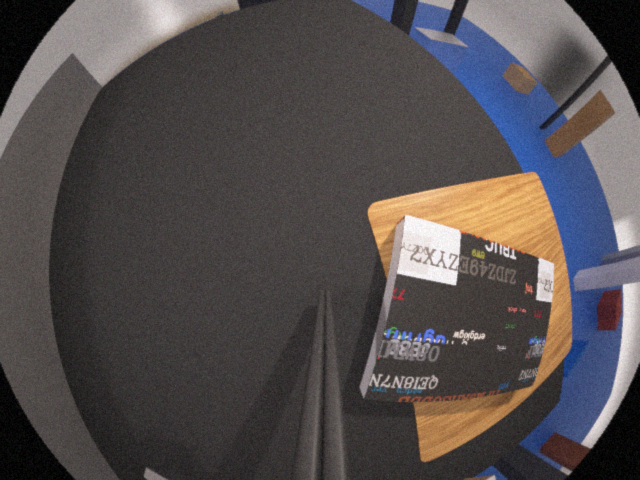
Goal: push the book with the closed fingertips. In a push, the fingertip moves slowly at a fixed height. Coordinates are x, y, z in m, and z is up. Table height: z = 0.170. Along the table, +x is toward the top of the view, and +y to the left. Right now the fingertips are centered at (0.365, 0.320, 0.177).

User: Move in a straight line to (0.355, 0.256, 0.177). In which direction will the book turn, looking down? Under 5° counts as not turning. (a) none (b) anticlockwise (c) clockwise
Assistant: a

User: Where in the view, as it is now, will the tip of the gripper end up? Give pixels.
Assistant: (418, 305)
